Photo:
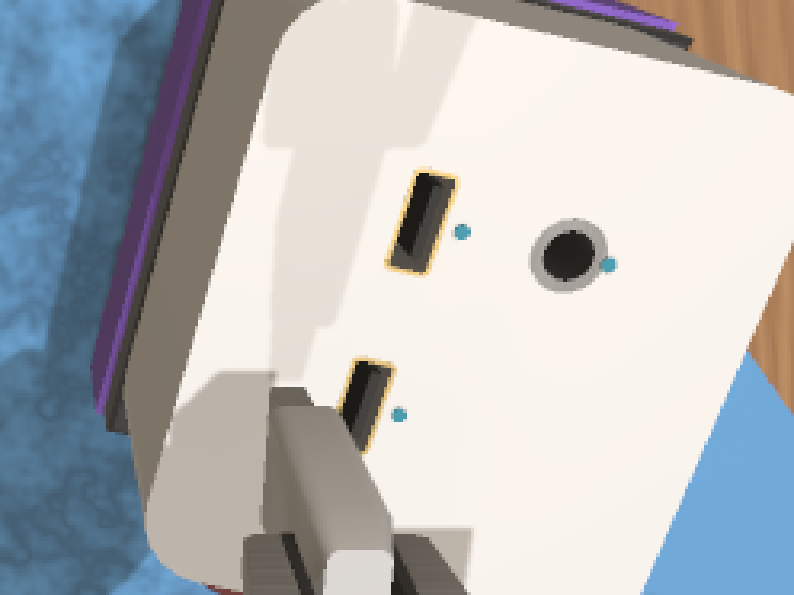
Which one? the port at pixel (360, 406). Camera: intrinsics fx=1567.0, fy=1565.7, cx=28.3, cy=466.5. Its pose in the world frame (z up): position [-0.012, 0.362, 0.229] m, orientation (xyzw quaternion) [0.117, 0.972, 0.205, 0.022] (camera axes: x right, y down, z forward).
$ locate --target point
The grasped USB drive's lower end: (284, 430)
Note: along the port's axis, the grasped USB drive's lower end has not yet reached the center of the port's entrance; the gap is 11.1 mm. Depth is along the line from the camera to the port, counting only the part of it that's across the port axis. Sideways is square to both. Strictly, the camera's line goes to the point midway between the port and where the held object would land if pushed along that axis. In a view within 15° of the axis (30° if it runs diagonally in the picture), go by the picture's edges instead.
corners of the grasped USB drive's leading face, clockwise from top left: (269, 385), (305, 385), (298, 473), (263, 473)
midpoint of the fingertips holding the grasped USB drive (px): (332, 548)
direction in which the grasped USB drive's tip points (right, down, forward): [0.00, -0.40, 0.92]
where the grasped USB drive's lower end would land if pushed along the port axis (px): (271, 398)
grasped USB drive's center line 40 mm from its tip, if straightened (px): (344, 579)

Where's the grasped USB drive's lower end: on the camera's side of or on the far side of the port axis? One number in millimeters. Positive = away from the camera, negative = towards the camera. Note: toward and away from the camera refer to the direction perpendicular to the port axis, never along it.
-6.5

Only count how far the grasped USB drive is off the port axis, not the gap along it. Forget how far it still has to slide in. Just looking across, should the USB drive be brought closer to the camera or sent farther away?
farther away

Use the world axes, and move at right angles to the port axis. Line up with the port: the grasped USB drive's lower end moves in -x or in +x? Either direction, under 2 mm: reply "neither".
-x

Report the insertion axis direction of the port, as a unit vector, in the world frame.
[0.00, 0.00, -1.00]

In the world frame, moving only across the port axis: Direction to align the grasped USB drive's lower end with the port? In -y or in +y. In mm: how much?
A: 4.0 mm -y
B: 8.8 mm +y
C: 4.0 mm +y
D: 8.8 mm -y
C

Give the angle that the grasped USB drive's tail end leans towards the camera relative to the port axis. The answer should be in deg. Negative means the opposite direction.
0

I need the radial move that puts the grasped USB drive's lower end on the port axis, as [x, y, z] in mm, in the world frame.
[-11.3, 4.0, 0.0]

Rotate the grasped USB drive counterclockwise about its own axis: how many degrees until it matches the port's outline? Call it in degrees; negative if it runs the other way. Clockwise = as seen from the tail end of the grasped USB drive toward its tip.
-12

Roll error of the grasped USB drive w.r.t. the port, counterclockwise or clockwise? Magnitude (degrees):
counterclockwise, 12 degrees
